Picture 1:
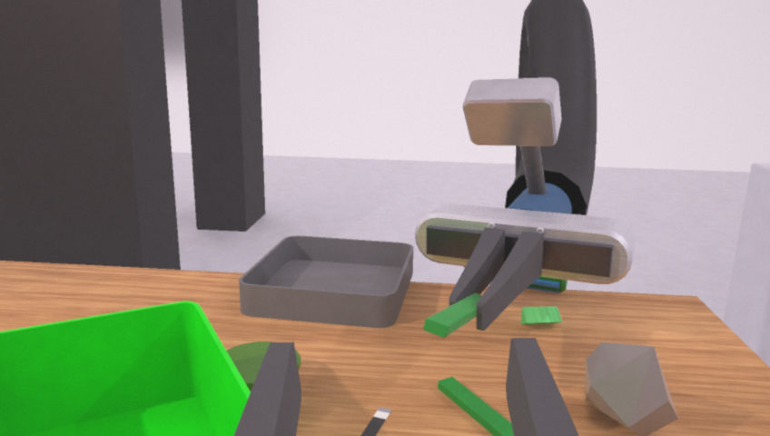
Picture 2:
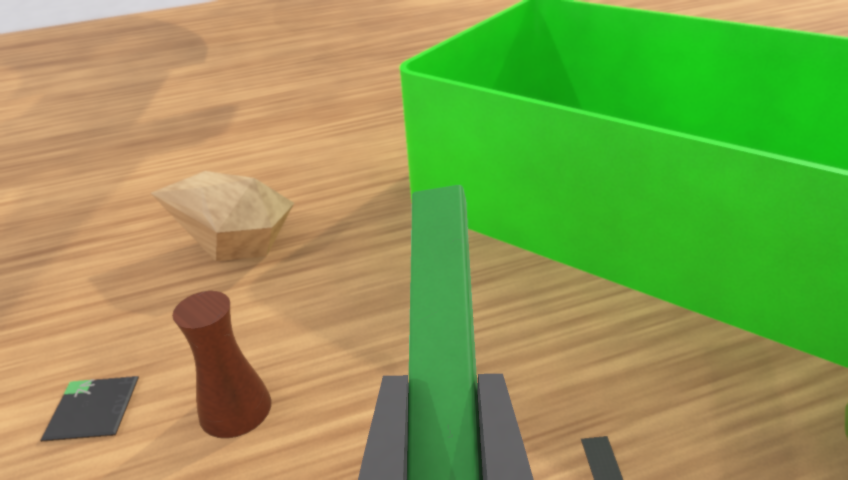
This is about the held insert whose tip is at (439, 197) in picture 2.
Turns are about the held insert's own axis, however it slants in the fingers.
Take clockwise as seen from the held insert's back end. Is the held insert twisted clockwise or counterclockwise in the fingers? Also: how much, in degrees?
10.7° counterclockwise
